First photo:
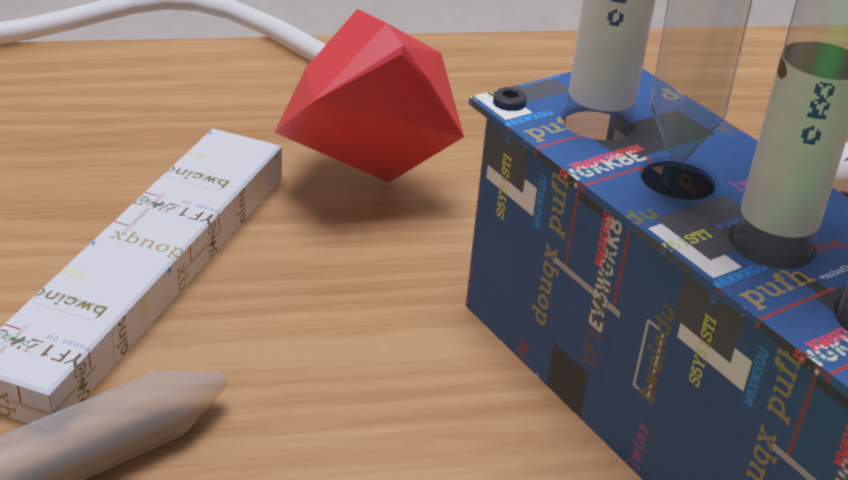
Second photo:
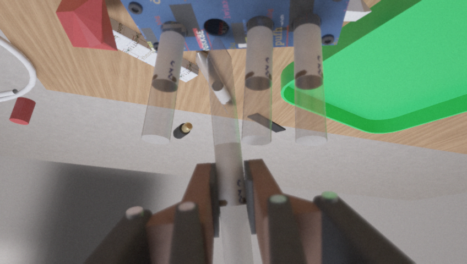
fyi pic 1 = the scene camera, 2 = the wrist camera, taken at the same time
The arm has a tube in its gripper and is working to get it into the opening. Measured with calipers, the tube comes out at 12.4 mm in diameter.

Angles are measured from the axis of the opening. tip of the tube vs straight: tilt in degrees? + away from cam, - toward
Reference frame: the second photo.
-8.0°
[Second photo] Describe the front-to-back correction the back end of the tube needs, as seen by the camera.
Leaning toward the camera
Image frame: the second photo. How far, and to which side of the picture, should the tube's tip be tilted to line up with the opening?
10.3° to the right
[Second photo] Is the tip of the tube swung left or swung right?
It's swung left.
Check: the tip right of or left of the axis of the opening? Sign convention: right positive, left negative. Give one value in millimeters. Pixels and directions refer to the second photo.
1
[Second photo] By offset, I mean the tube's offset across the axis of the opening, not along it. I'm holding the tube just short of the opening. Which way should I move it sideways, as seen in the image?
Left.
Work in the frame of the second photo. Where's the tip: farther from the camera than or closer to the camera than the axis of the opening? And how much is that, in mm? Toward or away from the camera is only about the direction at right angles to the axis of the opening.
Farther, 2 mm
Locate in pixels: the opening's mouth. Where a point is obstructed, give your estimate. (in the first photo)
(678, 177)
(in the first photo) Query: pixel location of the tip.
(678, 156)
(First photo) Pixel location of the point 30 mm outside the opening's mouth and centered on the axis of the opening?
(714, 18)
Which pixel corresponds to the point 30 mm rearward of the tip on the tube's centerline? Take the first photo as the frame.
(707, 12)
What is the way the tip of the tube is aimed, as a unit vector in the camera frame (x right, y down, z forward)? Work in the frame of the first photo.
[0.01, 0.68, 0.73]
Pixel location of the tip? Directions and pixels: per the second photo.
(216, 39)
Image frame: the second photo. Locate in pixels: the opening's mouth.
(216, 28)
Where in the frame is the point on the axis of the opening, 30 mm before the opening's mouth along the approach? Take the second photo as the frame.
(210, 79)
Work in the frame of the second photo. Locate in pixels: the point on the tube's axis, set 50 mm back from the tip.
(226, 135)
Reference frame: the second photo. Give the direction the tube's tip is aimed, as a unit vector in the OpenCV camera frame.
[-0.10, -0.97, 0.21]
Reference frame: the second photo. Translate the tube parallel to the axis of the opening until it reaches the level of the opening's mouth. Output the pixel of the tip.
(217, 31)
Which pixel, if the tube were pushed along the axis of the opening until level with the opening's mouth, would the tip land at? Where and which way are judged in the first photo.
(672, 181)
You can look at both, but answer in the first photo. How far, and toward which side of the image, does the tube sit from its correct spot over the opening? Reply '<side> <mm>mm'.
left 1mm
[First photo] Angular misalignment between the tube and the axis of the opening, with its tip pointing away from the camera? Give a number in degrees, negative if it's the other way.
13.0
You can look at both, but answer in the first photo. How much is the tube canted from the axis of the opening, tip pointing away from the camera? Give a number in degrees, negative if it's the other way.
13.0
